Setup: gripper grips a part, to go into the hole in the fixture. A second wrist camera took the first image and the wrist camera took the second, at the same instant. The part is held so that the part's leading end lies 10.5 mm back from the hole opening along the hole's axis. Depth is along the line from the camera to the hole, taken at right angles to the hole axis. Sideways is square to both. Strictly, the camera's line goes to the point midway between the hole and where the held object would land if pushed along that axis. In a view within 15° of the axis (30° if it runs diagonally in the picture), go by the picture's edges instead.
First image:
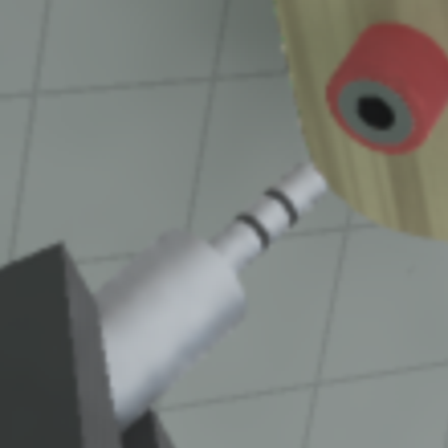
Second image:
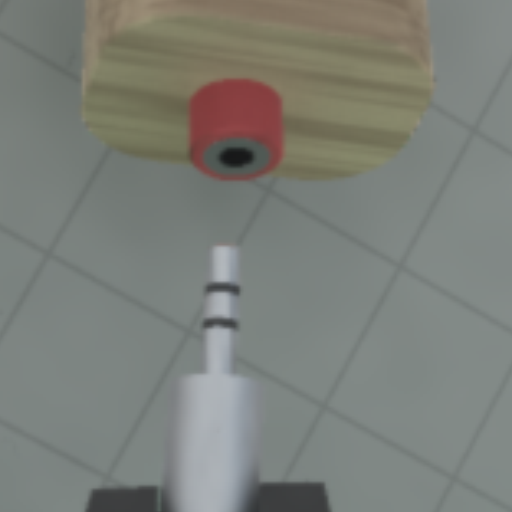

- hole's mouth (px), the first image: [375, 112]
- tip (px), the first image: [314, 177]
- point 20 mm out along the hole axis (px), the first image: [275, 264]
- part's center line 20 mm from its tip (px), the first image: [150, 323]
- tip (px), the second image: [225, 246]
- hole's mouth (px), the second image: [236, 156]
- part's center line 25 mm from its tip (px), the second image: [210, 500]
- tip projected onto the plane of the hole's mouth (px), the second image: [224, 159]
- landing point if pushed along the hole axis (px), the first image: [365, 100]
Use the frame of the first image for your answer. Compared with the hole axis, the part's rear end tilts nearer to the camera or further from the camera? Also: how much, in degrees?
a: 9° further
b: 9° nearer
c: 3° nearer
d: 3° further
a
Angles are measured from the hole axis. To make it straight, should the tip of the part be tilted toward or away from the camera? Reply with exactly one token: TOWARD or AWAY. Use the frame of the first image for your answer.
AWAY
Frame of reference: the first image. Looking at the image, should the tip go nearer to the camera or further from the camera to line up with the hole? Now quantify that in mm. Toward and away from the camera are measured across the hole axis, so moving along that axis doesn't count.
further, 0.5 mm
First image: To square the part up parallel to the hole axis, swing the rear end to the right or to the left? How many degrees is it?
right, 12°
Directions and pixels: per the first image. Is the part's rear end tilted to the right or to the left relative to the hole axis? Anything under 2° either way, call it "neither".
left
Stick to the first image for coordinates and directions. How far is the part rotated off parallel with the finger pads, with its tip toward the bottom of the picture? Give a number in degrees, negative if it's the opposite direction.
+4
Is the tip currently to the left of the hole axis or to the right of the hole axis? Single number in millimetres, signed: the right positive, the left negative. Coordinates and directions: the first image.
-1.3
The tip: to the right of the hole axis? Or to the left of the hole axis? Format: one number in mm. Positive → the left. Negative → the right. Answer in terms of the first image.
+1.3
